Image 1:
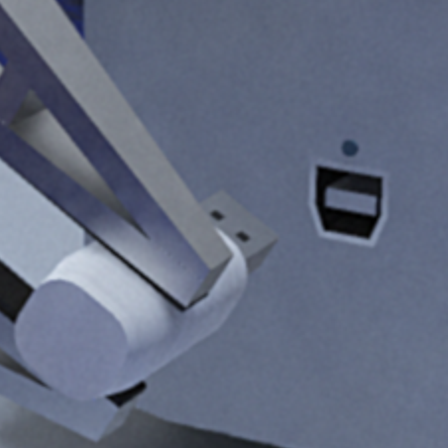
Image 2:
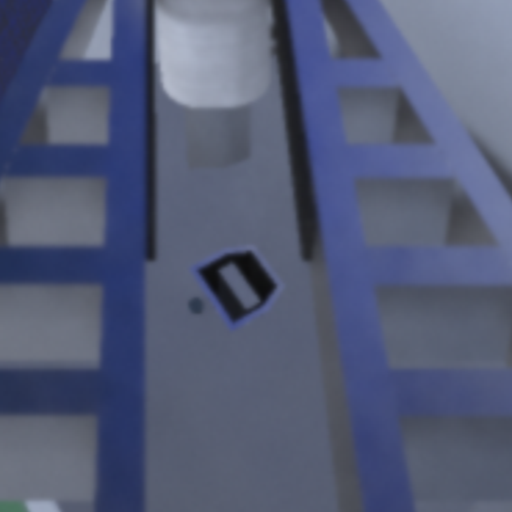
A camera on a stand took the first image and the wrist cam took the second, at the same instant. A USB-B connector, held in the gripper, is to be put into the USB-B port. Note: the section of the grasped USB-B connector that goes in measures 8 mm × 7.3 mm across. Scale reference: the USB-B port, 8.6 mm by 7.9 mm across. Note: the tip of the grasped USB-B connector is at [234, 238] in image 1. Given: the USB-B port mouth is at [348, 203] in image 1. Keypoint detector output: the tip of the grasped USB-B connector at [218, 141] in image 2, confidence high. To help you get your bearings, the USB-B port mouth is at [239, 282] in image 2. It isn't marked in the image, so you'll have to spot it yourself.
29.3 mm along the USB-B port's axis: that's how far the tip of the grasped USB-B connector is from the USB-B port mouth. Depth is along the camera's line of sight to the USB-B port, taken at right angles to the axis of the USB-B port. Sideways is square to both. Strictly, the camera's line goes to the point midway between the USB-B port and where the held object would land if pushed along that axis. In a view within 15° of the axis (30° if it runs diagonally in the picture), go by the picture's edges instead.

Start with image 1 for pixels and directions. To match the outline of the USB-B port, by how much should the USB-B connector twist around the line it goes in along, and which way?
Anticlockwise, 31°.
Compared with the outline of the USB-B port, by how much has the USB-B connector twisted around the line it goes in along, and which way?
Clockwise, 31°.
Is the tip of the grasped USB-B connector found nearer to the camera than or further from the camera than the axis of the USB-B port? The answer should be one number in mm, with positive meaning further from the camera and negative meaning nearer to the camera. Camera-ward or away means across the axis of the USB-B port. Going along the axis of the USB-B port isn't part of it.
-2.9
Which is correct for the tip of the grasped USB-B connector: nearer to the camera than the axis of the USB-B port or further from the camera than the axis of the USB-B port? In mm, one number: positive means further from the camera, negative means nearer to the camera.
-2.9
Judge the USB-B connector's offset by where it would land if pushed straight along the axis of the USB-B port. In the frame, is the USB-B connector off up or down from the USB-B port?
up
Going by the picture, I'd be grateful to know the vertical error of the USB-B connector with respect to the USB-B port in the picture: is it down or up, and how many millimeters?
Up, 3.3 mm
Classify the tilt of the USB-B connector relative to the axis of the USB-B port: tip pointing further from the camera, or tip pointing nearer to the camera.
Further
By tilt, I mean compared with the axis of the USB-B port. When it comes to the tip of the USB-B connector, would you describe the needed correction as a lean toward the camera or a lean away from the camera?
Toward
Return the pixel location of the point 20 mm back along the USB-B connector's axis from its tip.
[152, 289]
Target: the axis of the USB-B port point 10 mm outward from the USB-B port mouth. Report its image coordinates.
[310, 226]
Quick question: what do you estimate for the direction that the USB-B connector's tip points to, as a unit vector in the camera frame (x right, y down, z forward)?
[0.38, -0.31, 0.87]
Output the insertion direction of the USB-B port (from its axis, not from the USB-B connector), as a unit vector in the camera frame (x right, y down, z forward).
[0.44, -0.33, 0.84]
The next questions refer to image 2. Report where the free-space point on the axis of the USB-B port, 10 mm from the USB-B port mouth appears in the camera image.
[243, 232]
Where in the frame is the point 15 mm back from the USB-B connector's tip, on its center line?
[214, 46]
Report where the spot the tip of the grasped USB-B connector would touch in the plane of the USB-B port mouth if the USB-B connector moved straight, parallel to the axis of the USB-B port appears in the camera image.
[210, 296]
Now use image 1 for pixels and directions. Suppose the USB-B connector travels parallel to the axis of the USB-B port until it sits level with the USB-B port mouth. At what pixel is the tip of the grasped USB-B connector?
[351, 167]
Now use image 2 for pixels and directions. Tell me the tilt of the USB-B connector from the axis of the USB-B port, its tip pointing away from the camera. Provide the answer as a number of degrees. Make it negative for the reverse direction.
-1
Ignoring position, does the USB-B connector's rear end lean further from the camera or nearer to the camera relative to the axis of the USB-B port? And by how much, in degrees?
1 degree further
